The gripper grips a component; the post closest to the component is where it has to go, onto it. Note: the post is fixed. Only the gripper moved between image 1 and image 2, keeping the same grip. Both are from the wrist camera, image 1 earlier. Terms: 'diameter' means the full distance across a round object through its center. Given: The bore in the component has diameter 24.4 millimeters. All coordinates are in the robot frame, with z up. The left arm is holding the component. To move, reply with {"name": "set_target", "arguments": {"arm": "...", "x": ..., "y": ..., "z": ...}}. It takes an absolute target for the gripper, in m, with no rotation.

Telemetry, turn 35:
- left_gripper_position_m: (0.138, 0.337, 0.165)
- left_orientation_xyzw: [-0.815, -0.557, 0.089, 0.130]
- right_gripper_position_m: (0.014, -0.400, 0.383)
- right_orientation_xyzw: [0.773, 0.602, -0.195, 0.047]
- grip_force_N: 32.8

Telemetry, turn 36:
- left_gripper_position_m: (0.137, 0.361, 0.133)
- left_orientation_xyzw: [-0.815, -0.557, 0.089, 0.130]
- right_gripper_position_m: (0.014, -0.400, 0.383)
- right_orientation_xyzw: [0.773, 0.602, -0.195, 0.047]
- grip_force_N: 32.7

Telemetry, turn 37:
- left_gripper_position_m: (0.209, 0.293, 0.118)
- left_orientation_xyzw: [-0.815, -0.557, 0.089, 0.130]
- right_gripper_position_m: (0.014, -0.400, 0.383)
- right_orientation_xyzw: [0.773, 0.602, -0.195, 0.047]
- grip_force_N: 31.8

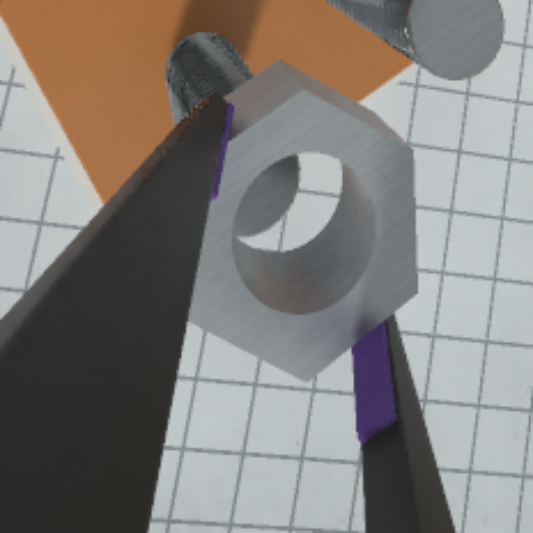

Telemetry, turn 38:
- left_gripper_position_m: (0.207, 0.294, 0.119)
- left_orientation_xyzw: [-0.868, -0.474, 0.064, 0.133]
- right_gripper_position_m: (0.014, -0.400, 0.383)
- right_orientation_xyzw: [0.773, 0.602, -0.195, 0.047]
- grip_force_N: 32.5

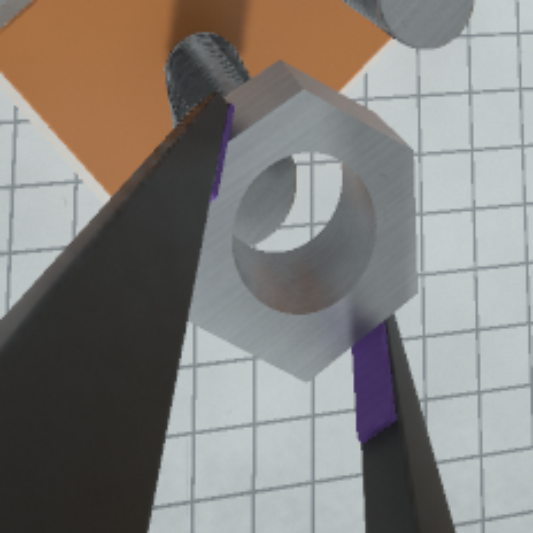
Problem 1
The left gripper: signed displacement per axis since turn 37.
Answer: (-0.002, 0.001, 0.001)
